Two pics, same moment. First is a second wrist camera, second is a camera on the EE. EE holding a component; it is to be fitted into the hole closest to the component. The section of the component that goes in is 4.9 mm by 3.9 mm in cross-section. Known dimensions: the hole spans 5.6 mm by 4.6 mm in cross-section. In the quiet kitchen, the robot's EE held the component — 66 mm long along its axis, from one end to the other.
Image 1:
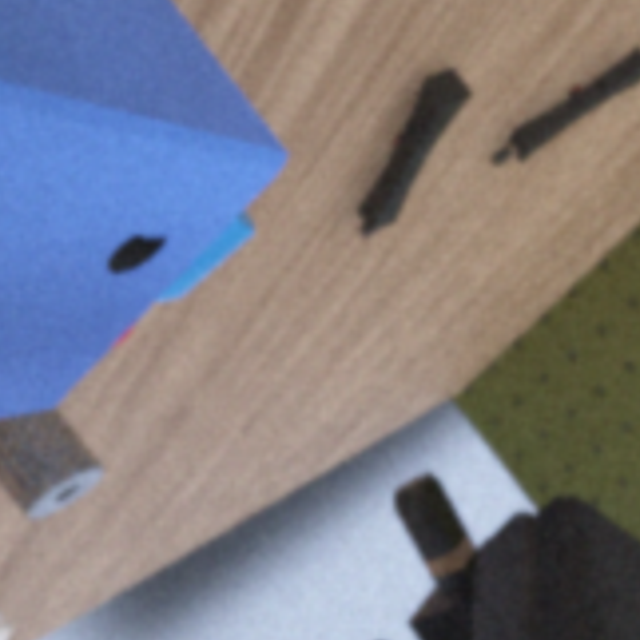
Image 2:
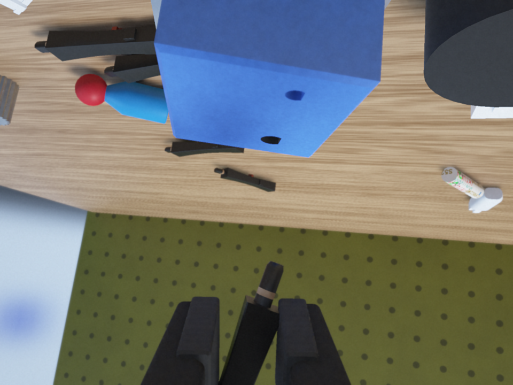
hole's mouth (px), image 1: (137, 250)
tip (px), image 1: (412, 482)
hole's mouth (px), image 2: (272, 140)
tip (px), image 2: (278, 263)
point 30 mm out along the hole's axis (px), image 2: (258, 271)
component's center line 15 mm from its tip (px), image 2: (255, 327)
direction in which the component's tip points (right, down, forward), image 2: [0.35, -0.93, 0.12]
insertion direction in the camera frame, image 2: [0.11, -0.97, 0.21]
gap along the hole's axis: 27.8 mm
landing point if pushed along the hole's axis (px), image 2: (289, 148)
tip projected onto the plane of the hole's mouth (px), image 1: (203, 211)
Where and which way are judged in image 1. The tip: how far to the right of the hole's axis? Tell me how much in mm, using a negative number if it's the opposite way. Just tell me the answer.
+6.1
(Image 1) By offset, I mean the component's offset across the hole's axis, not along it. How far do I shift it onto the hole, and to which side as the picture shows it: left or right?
6.1 mm to the left
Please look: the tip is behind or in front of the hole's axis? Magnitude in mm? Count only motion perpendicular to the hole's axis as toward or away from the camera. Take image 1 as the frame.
behind, 1.1 mm
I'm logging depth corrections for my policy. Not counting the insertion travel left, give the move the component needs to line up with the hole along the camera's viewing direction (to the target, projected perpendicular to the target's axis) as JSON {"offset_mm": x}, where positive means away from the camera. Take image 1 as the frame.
{"offset_mm": -1.1}
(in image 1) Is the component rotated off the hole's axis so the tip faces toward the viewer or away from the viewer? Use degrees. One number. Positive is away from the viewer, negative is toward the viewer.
-11.7
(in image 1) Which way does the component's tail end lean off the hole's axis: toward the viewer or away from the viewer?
away
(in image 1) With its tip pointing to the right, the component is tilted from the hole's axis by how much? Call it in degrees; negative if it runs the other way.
+8.9
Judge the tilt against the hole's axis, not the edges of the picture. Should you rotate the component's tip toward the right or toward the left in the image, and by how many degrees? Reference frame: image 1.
Toward the left, 8.9°
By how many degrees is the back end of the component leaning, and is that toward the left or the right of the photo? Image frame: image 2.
14.0°, toward the left.
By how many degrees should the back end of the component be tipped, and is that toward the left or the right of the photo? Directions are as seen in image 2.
14.0°, toward the right.
